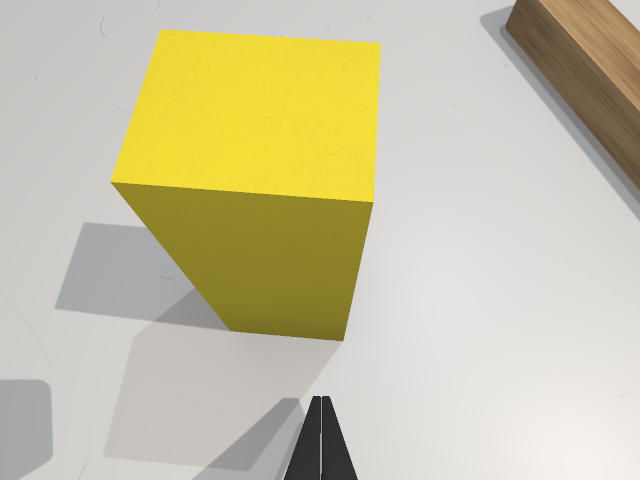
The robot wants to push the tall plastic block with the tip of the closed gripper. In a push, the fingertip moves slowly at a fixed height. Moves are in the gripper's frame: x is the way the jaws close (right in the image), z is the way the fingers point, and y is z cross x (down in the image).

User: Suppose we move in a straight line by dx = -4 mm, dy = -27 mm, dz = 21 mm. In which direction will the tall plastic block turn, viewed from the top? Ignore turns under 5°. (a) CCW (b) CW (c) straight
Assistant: a
